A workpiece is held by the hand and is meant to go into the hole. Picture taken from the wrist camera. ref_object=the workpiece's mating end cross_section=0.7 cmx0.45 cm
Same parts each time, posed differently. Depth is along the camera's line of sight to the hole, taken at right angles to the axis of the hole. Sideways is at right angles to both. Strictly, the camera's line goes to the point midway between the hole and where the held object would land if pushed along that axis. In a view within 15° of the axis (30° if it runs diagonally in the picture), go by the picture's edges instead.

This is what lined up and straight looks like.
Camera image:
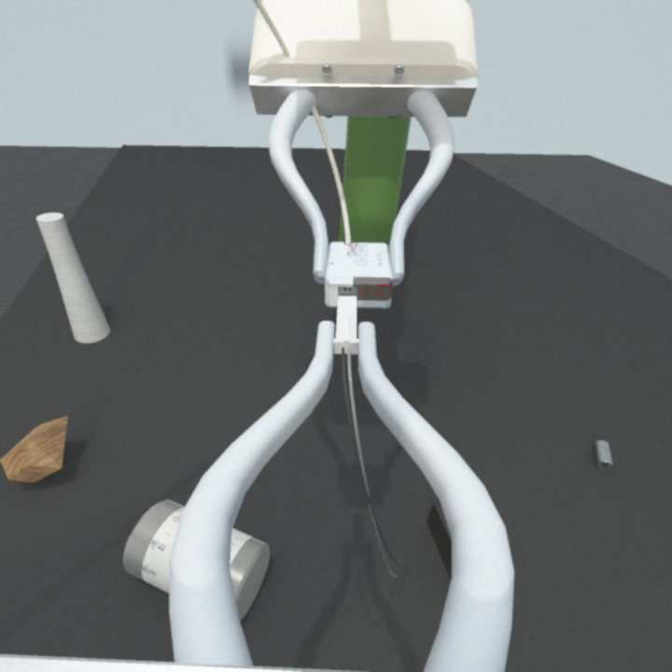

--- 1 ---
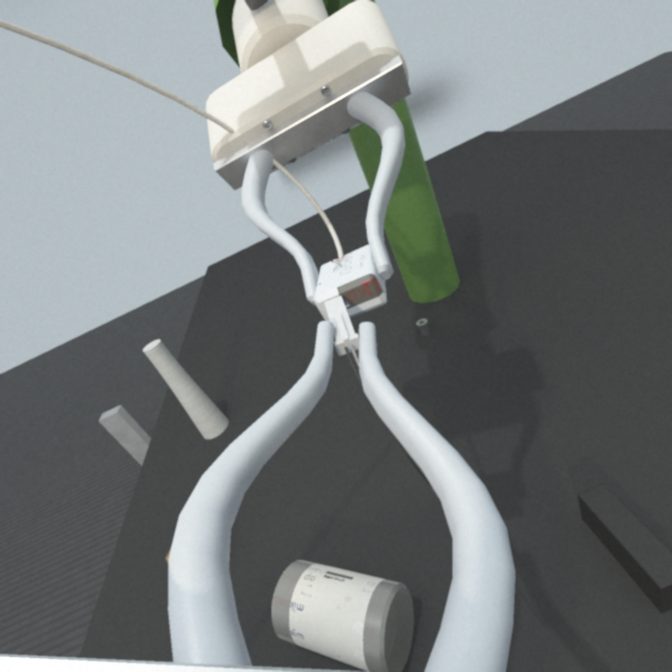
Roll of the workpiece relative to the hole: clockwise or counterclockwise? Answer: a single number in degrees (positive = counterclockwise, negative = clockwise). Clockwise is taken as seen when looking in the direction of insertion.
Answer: -8.4
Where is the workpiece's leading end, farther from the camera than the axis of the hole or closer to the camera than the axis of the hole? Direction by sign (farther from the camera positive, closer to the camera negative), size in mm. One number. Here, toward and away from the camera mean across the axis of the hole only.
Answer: -2.4
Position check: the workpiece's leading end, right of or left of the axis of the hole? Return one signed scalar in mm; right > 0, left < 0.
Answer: -1.6
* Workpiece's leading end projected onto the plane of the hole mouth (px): (335, 298)
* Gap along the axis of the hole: 3.9 mm

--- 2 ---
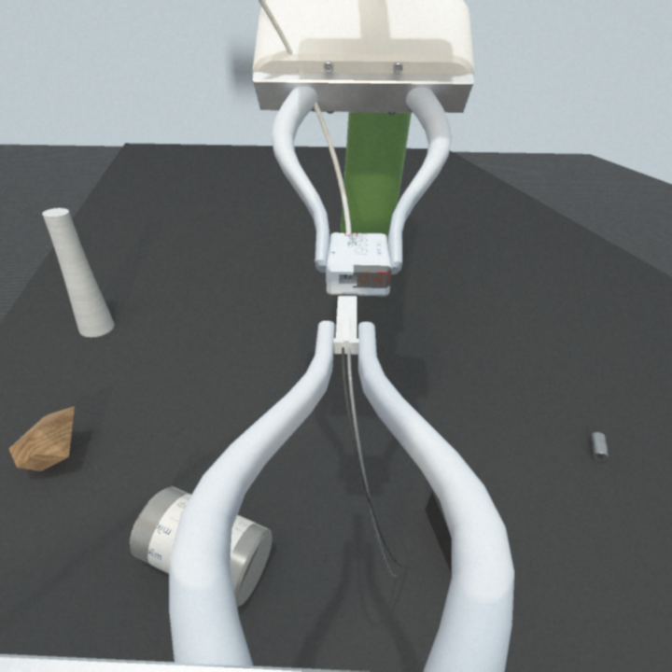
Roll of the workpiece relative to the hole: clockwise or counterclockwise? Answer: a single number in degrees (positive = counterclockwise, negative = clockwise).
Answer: 0.0
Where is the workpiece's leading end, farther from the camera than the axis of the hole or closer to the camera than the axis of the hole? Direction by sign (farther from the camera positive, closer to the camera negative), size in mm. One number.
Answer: 0.3
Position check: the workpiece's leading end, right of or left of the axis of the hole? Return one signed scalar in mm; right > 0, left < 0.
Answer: 0.0
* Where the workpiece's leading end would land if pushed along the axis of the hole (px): (347, 280)
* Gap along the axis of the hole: 15.5 mm

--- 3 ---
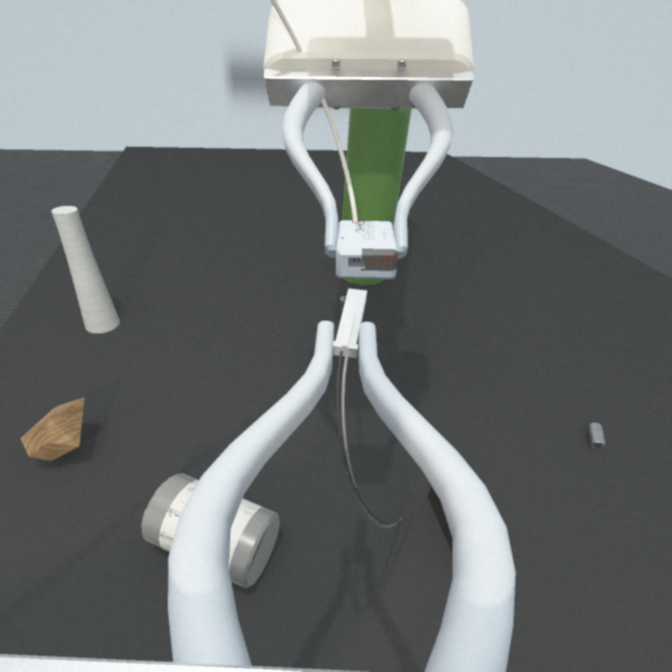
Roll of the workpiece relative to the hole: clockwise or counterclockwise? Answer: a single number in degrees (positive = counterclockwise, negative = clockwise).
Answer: 0.0
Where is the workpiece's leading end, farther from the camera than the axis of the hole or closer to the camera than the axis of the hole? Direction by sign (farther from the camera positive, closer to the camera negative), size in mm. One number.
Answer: -2.2
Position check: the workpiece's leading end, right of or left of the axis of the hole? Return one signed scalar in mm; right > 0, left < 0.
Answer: 0.2
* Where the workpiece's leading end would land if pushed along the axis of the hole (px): (357, 258)
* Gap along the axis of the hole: 29.4 mm

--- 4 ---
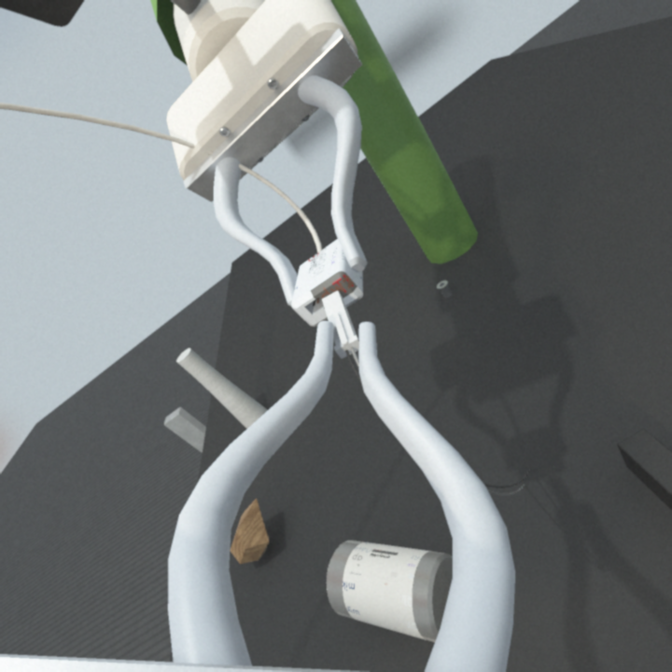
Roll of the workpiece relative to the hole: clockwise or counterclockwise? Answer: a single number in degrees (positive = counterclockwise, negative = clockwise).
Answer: -10.9
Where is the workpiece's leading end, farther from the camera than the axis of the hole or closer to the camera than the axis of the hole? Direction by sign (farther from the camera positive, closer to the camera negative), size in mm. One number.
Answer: -6.1
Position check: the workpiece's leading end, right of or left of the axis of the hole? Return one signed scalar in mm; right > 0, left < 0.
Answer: 6.3
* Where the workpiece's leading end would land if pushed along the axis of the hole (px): (332, 295)
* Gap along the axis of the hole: 2.1 mm

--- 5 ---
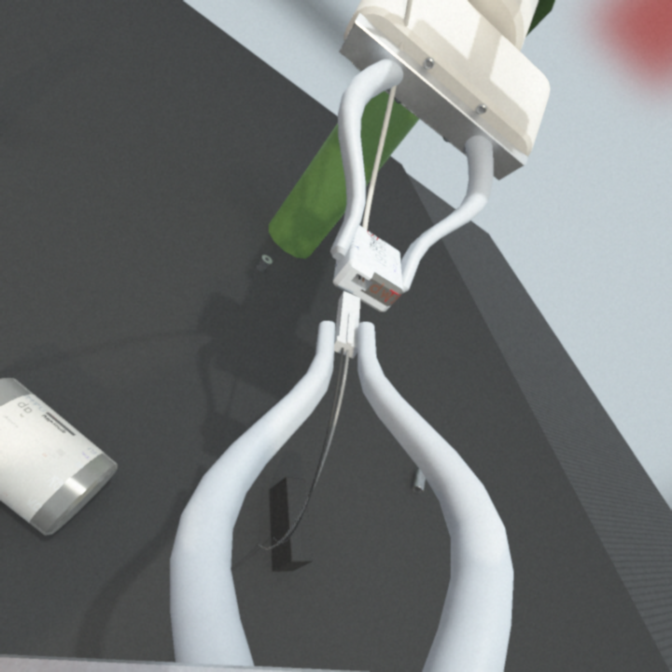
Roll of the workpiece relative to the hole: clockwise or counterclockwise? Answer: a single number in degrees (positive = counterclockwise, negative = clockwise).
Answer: 7.5
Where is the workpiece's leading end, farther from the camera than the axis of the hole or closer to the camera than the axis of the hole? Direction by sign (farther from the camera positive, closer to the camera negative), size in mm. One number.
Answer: 0.3
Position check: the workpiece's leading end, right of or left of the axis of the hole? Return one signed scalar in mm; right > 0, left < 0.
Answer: -4.3
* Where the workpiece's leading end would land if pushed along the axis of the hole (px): (350, 282)
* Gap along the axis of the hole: 11.3 mm

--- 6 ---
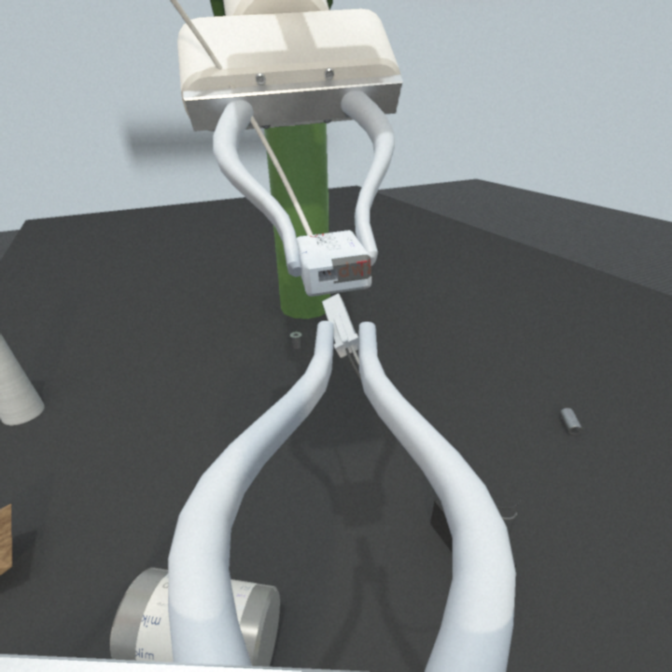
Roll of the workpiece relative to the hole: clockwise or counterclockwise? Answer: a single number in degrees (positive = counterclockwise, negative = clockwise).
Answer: 21.4
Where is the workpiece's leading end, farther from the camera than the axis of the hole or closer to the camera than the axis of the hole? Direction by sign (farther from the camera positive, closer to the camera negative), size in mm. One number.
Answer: 7.4
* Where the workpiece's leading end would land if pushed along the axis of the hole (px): (329, 293)
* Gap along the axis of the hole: 7.3 mm

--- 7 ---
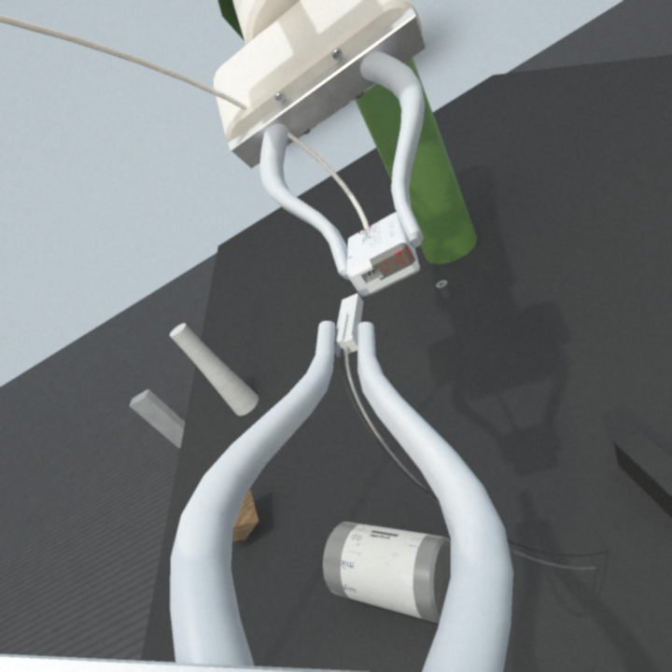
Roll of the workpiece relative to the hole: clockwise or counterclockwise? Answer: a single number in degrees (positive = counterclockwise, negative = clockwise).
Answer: -0.6
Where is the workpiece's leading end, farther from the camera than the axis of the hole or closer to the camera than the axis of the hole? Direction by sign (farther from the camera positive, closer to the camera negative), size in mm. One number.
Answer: 3.8
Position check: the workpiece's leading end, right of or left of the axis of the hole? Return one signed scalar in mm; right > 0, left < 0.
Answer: -7.8
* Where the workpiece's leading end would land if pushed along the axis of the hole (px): (352, 284)
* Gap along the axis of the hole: 12.0 mm
